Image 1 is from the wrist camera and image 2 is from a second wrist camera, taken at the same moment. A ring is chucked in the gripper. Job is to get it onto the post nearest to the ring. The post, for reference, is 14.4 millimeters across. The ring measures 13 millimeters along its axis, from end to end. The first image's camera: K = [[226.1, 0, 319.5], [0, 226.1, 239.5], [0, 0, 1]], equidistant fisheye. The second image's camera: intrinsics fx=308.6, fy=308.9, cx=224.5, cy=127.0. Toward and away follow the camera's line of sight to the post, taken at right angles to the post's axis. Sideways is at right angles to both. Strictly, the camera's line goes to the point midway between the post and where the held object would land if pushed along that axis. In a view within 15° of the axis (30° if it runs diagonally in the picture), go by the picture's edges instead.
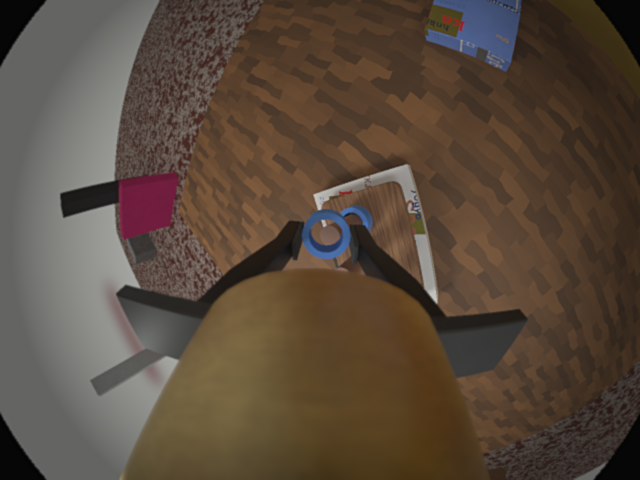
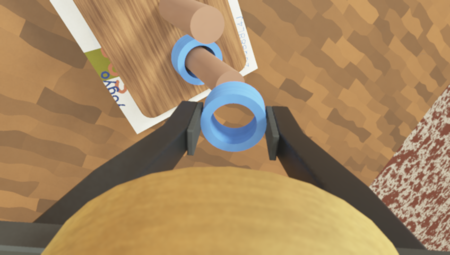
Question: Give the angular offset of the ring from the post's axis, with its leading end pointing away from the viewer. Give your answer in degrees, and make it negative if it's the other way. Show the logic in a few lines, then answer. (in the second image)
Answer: Leading end at (234, 109)
10 mm back along its center line: (233, 120)
If it were straight, that would be at (244, 119)
The difference has a component of 5.9 px toward the viewer
At about 1.96 px/mm, that's 5.9 / 1.96 = 3.0 mm
Its back end leans asin(3.0 / 10) = 17° that way, so its leading end points away from the viewer
=> 17

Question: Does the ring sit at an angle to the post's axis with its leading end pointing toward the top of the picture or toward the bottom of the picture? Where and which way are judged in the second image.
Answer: Up

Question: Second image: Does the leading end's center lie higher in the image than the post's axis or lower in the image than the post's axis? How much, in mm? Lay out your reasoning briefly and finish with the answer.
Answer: Leading end at (234, 109), post at (230, 86)
Gap along the axis ≈ 9.7 mm
Pushed straight on, it lands at (225, 101)
Its miss has a component of 14.6 px toward the bottom of the picture
Scale that way ≈ 2.22 px/mm
Offset = 14.6 / 2.22 = 6.6 mm
=> Lower, 6.6 mm

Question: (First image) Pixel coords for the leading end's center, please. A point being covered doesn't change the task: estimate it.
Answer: (326, 230)

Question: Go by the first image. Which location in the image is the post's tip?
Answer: (329, 236)

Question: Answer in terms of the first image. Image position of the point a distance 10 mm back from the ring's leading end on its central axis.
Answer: (326, 235)

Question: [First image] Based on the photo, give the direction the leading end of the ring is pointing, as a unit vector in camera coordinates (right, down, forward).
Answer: [0.04, -0.29, 0.95]

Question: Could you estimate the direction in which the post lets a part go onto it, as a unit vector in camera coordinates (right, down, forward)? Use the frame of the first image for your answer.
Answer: [0.49, -0.27, 0.83]

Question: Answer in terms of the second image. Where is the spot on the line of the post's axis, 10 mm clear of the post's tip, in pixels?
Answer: (240, 94)

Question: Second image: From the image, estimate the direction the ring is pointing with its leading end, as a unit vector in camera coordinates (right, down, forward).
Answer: [0.05, -0.50, 0.86]

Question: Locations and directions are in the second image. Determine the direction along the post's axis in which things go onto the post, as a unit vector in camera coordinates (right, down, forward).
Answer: [-0.41, -0.44, 0.80]

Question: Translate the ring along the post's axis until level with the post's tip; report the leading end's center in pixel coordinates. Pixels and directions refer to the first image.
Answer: (333, 226)
